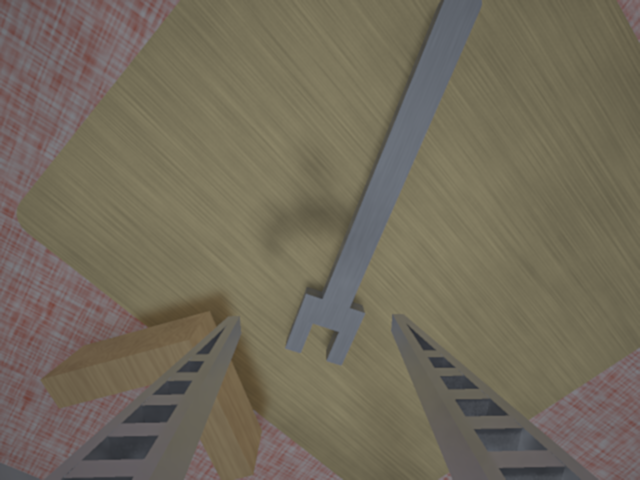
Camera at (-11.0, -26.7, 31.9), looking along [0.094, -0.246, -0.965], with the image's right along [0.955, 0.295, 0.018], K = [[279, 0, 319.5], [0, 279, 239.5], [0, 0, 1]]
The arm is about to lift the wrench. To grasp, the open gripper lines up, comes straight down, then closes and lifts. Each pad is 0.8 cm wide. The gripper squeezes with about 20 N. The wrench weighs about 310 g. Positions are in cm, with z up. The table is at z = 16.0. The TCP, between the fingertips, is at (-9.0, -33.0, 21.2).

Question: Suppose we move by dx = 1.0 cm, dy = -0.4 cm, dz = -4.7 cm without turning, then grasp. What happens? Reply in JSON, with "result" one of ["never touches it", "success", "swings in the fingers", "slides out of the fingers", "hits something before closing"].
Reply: {"result": "swings in the fingers"}

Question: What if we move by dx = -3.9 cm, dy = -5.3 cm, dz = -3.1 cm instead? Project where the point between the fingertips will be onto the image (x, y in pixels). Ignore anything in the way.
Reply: (223, 354)

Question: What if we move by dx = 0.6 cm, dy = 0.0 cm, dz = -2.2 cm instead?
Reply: (327, 303)

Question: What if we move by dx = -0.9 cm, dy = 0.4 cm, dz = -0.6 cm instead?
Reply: (298, 302)
